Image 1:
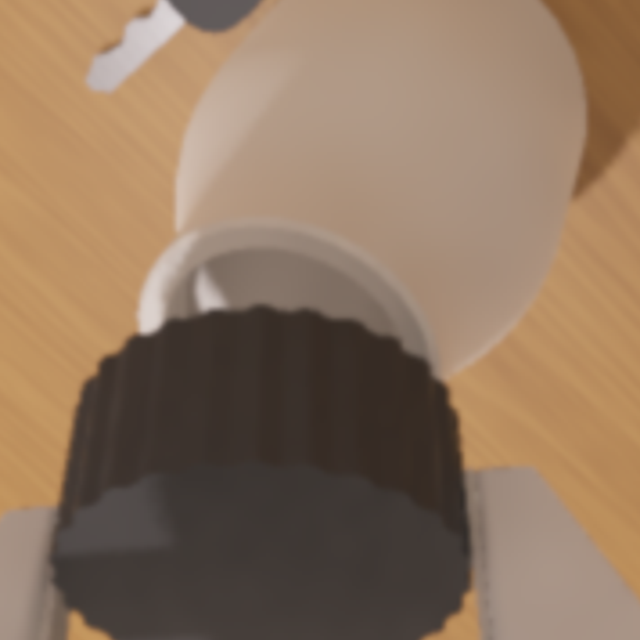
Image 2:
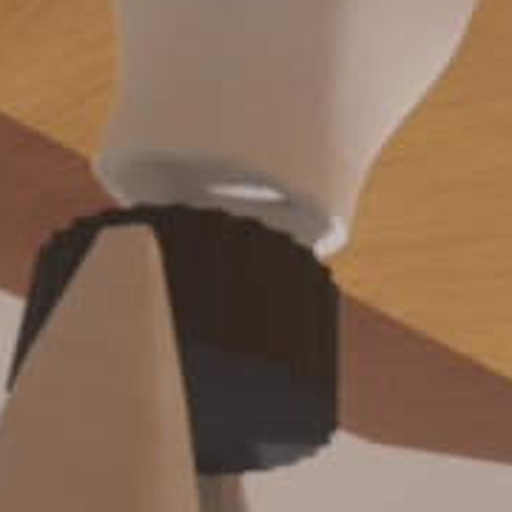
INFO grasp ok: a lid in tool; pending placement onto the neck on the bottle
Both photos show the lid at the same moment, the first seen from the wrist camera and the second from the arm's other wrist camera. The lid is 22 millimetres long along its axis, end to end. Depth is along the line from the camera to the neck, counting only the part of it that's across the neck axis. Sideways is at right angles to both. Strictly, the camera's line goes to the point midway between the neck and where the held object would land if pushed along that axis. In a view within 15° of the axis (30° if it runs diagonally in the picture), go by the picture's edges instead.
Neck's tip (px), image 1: (283, 362)
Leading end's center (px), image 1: (267, 437)
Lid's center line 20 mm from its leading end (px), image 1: (262, 574)
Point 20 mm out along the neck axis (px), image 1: (236, 453)
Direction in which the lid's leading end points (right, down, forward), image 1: [0.02, -0.79, 0.61]
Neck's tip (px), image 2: (216, 210)
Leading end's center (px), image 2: (185, 294)
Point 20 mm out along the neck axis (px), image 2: (181, 321)
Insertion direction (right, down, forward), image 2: [0.29, -0.93, 0.23]
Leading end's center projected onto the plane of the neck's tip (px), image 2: (214, 203)
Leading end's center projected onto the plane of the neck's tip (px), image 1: (303, 365)
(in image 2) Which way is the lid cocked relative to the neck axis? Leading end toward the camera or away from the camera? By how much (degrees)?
Away, 18°
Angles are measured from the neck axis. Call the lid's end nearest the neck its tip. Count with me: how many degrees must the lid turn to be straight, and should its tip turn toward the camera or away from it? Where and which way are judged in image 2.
18 degrees, toward the camera.
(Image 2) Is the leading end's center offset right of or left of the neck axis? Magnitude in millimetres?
Left, 0.6 mm
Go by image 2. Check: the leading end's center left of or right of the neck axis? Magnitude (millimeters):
Left, 0.6 mm
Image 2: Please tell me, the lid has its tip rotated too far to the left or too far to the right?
Too far to the left.
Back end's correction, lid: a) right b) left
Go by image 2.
b
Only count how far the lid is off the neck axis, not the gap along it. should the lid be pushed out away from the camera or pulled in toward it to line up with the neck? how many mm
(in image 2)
pushed out away from the camera, 2.8 mm
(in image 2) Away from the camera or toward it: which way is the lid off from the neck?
toward
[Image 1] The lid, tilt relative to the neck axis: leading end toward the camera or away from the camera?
Toward
